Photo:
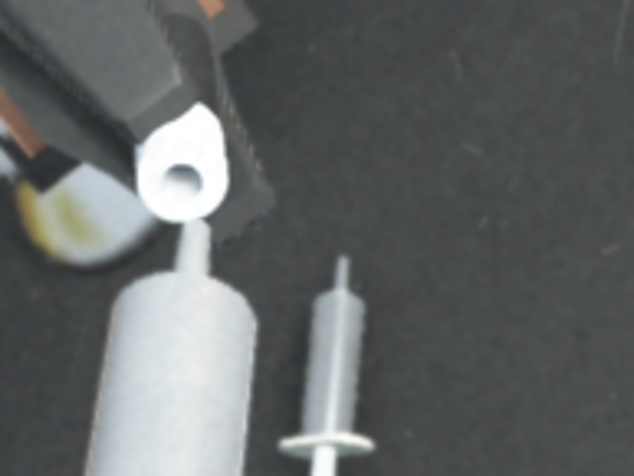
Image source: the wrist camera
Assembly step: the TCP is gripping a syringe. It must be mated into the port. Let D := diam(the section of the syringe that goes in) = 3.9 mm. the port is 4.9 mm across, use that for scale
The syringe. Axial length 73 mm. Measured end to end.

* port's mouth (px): [181, 183]
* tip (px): [196, 229]
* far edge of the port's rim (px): [183, 203]
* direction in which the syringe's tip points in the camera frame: [0.10, -0.79, 0.61]
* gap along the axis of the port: 3.9 mm
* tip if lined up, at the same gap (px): [182, 198]
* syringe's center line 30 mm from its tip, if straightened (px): [206, 376]
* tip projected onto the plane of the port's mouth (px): [195, 213]
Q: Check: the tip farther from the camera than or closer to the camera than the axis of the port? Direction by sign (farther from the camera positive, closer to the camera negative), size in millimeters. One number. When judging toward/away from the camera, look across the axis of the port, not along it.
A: 3.7
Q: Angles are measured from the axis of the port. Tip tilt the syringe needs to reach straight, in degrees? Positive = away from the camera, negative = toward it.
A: +19°
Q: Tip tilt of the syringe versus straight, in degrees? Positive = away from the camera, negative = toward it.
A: -19°
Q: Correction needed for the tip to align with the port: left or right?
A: left
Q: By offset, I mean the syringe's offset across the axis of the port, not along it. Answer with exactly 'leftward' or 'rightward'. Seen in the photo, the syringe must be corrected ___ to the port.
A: leftward
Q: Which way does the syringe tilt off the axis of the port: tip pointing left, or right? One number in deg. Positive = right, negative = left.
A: 8
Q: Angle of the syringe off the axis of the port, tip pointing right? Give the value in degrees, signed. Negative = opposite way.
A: 8
